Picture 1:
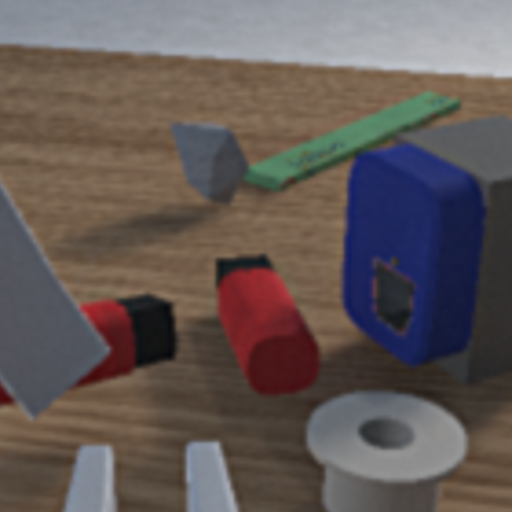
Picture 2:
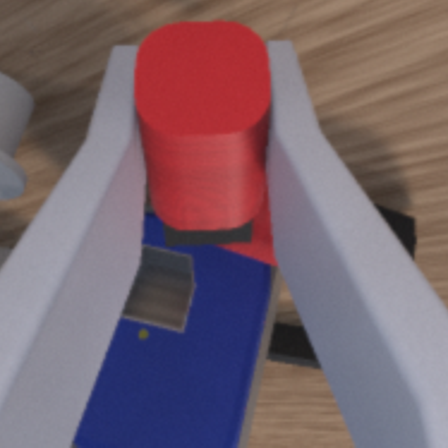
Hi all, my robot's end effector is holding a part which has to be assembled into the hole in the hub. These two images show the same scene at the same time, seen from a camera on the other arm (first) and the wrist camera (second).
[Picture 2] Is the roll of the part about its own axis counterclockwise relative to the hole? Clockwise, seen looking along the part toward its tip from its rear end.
Yes
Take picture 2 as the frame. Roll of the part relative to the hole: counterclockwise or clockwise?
Counterclockwise
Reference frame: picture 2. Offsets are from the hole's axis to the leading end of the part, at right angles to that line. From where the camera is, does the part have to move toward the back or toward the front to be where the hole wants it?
back
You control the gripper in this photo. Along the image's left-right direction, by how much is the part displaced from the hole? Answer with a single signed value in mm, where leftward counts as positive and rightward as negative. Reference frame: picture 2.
-12.7 mm
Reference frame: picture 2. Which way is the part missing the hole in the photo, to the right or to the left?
It's missing it to the right.
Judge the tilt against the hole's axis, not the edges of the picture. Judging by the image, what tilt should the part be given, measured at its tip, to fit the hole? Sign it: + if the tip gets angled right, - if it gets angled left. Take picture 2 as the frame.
2°
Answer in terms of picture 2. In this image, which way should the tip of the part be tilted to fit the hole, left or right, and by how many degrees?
Right, 2 degrees
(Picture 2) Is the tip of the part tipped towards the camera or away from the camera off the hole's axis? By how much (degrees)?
Away, 1 degree
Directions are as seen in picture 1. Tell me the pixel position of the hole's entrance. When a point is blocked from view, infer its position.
x=392, y=299
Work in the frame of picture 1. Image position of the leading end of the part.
x=164, y=326
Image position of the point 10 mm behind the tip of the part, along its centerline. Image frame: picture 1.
x=126, y=335
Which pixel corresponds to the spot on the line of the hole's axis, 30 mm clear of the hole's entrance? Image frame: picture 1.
x=291, y=325
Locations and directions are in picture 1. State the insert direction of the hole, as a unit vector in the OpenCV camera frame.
[0.88, -0.19, 0.44]
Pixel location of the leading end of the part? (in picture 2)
x=208, y=203
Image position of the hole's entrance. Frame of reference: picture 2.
x=157, y=286
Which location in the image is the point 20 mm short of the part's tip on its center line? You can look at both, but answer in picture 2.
x=206, y=158
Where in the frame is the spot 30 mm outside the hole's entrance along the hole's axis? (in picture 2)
x=144, y=240
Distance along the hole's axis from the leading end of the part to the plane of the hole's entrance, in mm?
57.3 mm
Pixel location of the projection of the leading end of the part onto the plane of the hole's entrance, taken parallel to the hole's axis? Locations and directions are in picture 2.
x=219, y=299
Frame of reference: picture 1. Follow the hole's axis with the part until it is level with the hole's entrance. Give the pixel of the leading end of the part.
x=359, y=278
